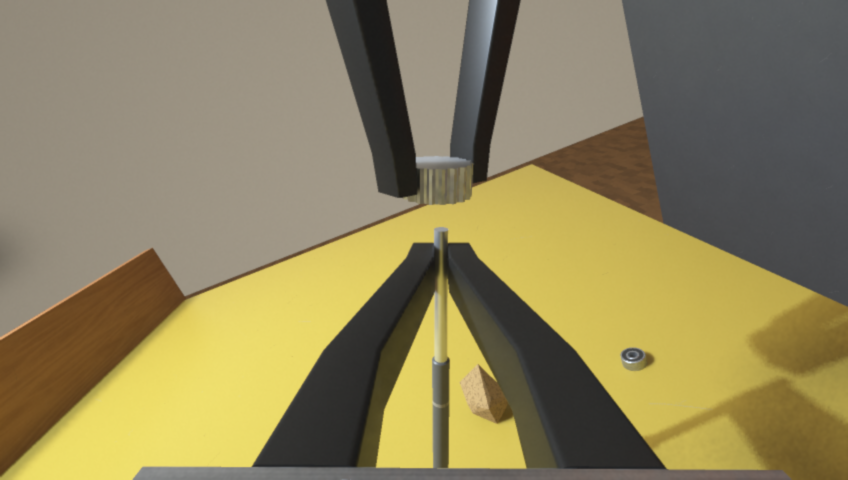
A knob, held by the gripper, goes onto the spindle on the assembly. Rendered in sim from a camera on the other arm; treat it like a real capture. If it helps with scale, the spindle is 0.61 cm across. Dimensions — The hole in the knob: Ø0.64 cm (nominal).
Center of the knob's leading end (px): [436, 195]
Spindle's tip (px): [441, 229]
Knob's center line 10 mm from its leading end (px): [436, 173]
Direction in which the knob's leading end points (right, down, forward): [-0.01, 0.93, 0.36]
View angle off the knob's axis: 75°
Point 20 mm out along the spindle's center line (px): [441, 183]
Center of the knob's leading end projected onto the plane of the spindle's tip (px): [436, 217]
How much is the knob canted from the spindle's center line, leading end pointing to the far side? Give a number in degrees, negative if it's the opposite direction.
1
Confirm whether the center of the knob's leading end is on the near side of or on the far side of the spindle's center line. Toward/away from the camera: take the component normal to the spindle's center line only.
Far side
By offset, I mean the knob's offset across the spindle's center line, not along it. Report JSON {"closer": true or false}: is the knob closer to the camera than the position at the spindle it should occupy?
{"closer": false}
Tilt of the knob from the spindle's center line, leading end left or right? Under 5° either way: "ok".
ok
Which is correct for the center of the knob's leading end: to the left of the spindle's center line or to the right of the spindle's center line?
Left
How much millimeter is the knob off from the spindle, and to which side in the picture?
2.1 mm to the left
